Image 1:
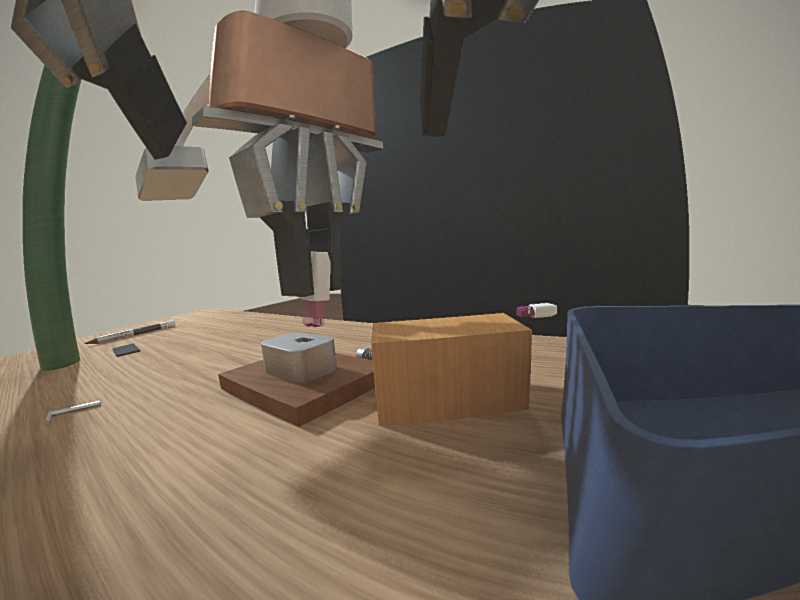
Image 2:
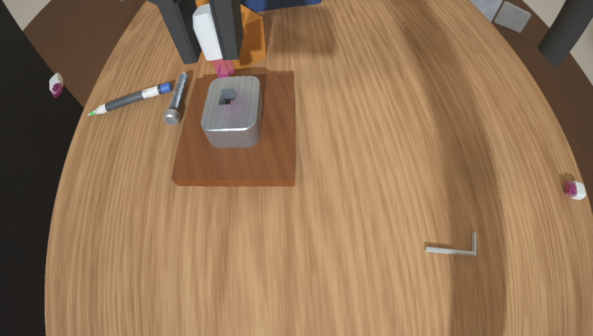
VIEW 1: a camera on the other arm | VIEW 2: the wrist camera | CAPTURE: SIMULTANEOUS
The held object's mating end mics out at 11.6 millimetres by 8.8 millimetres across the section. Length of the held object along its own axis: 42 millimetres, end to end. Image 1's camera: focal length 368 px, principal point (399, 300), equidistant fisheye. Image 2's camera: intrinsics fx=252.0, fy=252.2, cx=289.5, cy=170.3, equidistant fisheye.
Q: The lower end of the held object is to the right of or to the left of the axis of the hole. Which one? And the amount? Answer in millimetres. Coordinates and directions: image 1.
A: 6.4 mm right
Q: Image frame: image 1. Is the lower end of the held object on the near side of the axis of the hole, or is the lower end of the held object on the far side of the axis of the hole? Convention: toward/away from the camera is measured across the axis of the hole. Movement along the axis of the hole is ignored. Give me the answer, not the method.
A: Near side
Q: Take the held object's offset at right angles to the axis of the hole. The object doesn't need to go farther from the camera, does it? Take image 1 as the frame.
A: Yes, it does.
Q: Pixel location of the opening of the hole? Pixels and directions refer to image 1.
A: (304, 339)
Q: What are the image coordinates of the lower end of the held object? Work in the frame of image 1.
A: (313, 325)
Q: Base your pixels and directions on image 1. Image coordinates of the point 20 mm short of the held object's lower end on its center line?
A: (314, 290)
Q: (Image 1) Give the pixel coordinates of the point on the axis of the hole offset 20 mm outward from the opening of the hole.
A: (300, 307)
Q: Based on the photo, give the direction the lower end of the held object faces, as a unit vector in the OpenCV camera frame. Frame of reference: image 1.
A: [-0.05, 0.99, 0.12]
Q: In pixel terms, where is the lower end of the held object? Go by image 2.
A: (225, 71)
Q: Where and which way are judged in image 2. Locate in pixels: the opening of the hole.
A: (225, 96)
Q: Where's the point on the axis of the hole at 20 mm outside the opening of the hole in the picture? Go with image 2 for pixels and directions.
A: (218, 72)
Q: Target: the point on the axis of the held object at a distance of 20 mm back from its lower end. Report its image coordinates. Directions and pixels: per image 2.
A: (215, 44)
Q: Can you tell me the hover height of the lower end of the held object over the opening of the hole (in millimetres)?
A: 10.2
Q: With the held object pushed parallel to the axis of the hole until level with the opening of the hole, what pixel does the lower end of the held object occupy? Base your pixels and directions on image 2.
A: (228, 83)
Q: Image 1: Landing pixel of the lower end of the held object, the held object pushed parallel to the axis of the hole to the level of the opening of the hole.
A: (315, 342)
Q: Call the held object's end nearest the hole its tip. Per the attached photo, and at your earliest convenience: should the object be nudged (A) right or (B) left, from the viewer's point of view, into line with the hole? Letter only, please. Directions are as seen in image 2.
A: B
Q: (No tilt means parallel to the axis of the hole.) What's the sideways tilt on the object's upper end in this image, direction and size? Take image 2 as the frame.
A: Left, 3.9°
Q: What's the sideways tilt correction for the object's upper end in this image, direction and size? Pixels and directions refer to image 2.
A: Right, 3.9°
